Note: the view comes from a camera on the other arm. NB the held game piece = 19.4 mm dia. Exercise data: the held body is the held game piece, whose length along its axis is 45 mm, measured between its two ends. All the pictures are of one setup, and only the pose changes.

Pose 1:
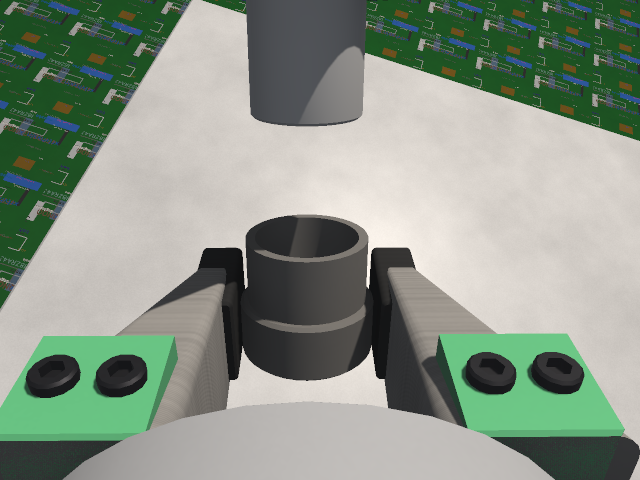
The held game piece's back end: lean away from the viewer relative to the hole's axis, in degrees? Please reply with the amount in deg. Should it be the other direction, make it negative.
0
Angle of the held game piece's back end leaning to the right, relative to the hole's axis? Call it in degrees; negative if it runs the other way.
0
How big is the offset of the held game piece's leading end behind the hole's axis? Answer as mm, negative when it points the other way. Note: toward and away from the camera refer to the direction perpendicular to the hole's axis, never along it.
0.0

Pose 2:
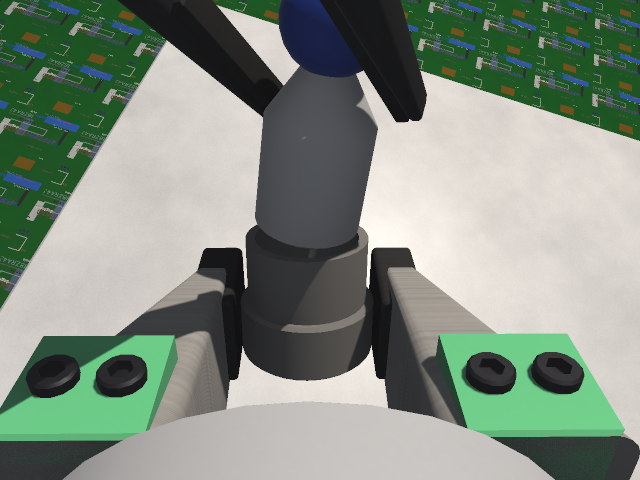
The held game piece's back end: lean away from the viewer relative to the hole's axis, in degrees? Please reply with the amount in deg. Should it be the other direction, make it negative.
-9
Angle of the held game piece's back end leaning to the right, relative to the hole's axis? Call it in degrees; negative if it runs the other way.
7
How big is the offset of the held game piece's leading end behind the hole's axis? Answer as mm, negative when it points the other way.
0.0

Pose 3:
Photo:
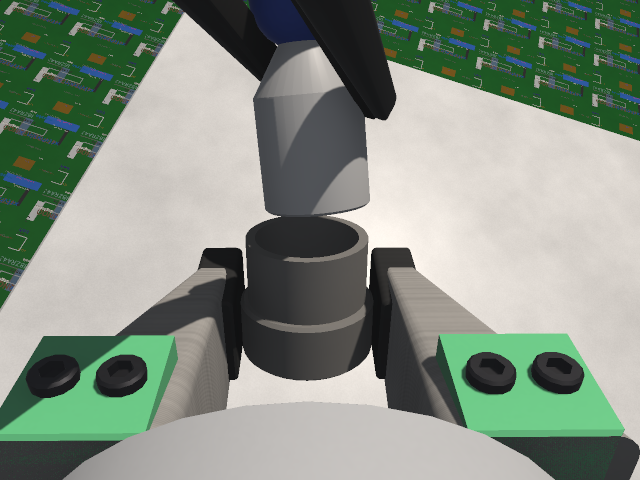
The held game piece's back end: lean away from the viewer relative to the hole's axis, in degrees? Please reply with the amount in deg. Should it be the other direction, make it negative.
9
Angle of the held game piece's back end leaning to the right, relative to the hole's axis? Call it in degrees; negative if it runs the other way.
-5
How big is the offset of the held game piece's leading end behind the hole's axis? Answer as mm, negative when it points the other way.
-0.1

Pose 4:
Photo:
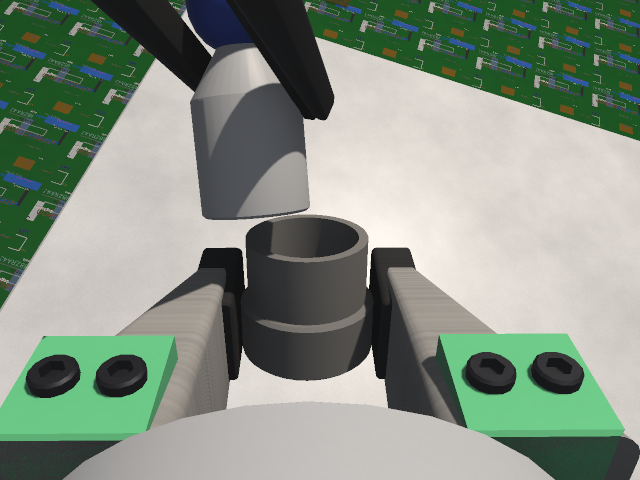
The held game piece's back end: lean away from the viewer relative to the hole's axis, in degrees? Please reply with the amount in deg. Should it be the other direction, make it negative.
15
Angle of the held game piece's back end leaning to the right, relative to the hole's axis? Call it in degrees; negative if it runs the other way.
-4
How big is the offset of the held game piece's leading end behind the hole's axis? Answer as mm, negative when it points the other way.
-2.3
